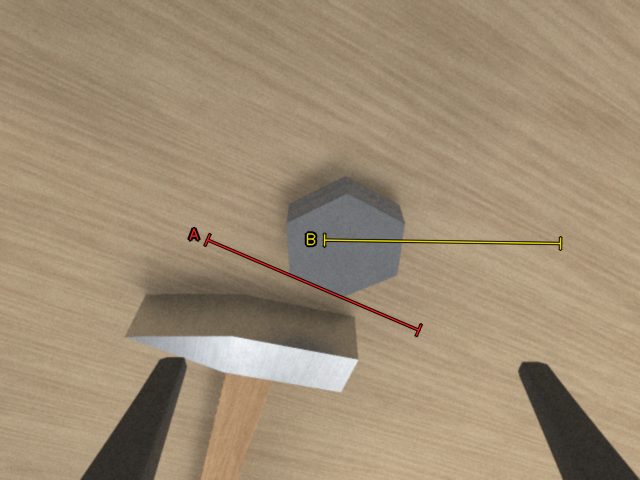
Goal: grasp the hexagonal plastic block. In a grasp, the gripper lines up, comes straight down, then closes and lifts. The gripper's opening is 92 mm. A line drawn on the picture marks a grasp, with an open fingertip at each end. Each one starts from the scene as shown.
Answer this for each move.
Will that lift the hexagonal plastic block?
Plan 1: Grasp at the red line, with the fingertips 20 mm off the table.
No
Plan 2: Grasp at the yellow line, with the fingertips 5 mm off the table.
No
